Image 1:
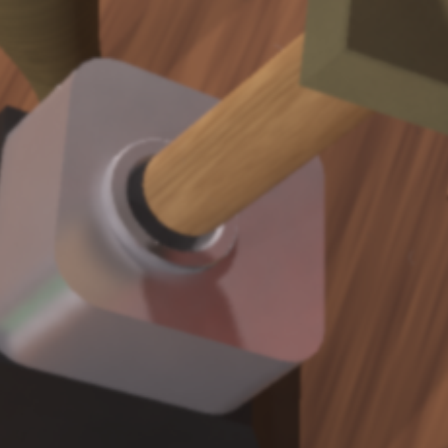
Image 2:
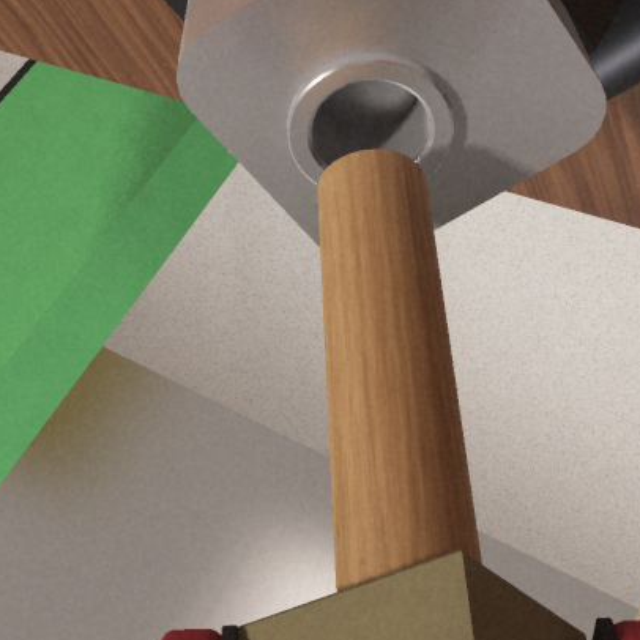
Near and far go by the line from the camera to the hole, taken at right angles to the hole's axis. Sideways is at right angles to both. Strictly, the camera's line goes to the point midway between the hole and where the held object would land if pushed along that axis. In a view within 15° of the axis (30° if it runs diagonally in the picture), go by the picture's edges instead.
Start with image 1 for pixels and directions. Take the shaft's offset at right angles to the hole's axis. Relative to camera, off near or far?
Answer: Near

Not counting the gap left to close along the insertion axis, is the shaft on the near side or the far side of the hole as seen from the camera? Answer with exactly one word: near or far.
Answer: near

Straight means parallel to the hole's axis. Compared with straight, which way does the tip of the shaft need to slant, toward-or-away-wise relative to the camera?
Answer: Toward the camera
